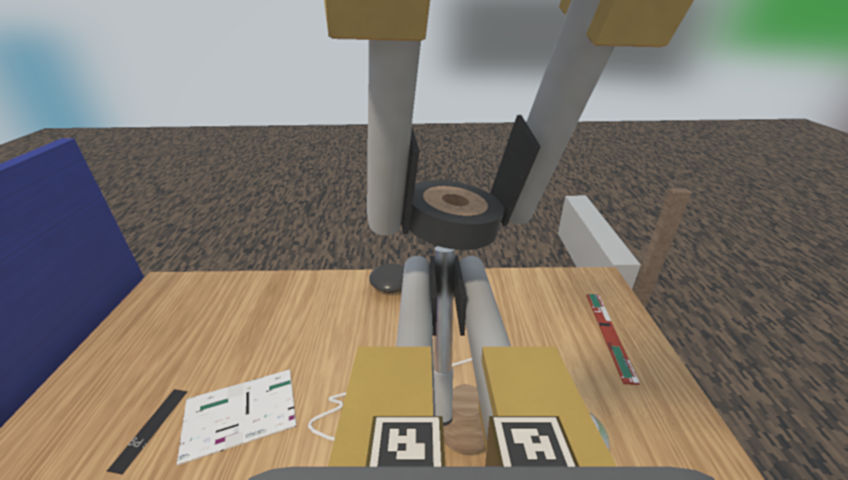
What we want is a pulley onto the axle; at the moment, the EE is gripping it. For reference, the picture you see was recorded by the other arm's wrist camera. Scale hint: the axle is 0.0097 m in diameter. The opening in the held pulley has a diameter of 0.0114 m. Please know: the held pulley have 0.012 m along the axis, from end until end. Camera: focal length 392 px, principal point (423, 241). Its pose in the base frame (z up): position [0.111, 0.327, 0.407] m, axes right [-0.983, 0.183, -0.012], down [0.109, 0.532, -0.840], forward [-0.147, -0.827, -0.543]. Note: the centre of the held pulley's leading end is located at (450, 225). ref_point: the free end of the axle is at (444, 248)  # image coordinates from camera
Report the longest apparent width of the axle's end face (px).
20

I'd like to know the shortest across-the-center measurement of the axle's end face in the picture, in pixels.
6

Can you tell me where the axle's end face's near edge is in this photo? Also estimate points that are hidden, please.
(444, 251)

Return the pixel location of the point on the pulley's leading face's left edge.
(403, 217)

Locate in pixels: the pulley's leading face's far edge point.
(451, 205)

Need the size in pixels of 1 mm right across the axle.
2.1

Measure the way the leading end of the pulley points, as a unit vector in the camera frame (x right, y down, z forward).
[-0.15, 0.85, 0.51]

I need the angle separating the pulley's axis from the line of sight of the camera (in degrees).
62

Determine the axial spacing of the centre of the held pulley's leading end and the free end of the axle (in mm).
16.1

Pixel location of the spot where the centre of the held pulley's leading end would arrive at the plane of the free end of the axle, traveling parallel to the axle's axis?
(449, 261)

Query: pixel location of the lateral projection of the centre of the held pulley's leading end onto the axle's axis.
(445, 215)

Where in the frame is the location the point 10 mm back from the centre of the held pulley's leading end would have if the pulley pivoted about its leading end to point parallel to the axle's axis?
(450, 202)

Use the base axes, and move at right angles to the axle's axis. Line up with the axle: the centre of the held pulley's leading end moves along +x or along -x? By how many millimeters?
2.2 mm -x

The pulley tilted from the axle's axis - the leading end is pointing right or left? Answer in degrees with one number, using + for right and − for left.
-9

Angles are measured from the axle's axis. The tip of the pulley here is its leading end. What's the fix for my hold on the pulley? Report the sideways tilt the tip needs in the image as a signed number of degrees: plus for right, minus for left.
9°

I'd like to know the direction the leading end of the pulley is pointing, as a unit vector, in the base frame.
[0.16, 0.00, -0.99]

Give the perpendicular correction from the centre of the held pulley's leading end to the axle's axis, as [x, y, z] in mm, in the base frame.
[-2.2, -17.8, -5.3]

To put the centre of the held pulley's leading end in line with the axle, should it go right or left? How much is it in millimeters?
2.2 mm left

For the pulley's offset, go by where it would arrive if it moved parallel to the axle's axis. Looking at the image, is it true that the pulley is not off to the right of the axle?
No

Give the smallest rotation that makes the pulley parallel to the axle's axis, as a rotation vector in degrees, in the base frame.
[16, 6, 3]

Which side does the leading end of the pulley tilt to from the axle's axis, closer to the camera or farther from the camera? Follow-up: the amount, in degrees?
14° farther

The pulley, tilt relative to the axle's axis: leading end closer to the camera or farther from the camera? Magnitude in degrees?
14° farther

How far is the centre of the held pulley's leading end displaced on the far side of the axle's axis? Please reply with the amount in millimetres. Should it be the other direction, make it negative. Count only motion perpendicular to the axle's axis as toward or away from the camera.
-18.6
